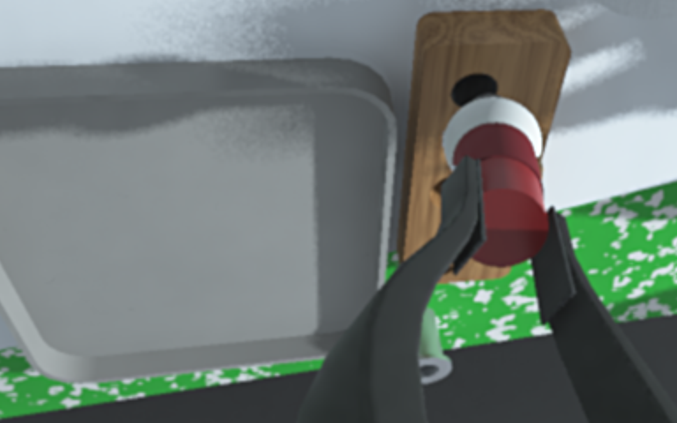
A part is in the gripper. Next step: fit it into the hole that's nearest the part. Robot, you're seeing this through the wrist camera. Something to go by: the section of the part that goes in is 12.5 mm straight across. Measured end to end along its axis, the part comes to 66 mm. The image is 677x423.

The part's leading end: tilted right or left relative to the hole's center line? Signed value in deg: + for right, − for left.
+4
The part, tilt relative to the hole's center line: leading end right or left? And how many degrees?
Right, 4°
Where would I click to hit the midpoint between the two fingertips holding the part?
(503, 198)
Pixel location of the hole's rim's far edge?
(479, 106)
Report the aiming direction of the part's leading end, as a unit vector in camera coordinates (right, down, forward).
[0.00, -0.46, 0.89]
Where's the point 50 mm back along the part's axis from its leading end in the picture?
(497, 193)
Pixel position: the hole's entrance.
(474, 91)
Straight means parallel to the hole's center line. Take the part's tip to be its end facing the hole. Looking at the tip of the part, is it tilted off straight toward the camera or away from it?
Away
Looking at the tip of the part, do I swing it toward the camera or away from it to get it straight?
Toward
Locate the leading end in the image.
(488, 111)
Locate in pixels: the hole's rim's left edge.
(452, 98)
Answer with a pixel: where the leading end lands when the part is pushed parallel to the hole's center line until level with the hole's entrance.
(482, 89)
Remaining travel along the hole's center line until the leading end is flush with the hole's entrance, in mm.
9.9 mm
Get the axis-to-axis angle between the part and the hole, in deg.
23°
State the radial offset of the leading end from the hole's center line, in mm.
2.4 mm
